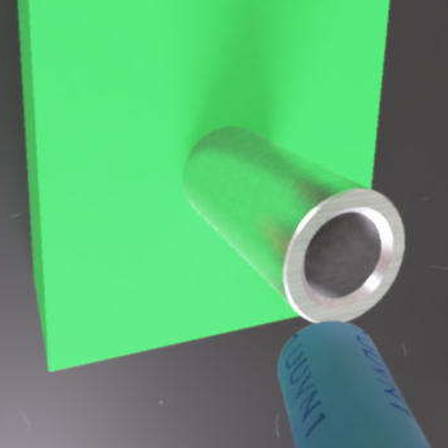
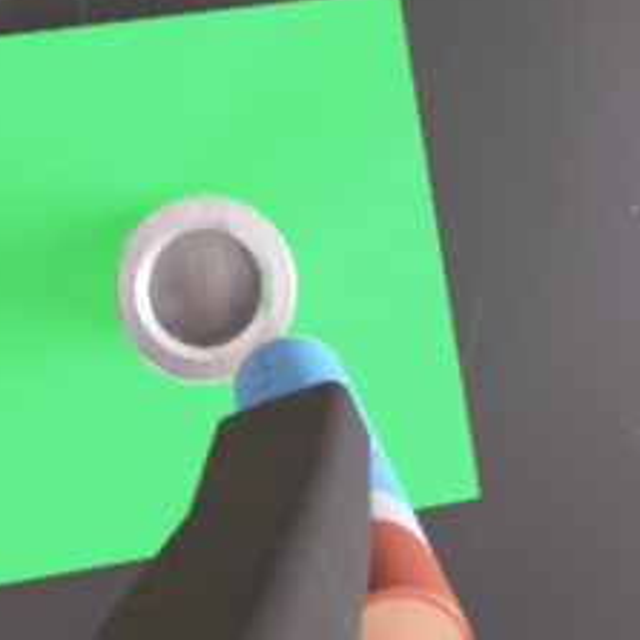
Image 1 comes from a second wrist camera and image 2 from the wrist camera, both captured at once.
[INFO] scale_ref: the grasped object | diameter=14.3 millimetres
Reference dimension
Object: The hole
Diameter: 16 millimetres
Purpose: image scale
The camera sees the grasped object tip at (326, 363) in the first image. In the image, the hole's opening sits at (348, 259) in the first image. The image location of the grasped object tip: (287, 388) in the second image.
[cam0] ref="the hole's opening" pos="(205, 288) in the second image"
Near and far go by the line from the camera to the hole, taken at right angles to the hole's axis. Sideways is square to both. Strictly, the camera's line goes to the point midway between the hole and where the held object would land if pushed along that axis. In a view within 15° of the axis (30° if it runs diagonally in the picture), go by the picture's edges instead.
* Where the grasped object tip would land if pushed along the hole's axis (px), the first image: (281, 314)
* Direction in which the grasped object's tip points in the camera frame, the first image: [-0.08, -0.25, 0.97]
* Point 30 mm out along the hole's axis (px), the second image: (221, 304)
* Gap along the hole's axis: 13.4 mm
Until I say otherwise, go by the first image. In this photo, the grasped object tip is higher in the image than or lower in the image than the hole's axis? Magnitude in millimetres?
Lower, 14.3 mm
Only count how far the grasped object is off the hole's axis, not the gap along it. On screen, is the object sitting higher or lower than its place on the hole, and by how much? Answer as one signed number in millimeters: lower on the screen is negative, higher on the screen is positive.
-14.3 mm
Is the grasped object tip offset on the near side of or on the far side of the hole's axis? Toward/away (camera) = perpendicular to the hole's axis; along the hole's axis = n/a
Near side
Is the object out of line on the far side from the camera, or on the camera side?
On the camera side, 3.8 mm.
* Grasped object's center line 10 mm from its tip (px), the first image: (347, 415)
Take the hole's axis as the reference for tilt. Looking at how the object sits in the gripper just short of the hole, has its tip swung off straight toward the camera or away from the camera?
Its tip has swung 14° away from the camera.
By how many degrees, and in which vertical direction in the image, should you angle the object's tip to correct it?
13° down
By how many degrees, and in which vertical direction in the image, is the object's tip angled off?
13° up
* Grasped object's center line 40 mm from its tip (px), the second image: (364, 593)
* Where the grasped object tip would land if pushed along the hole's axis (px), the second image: (274, 374)
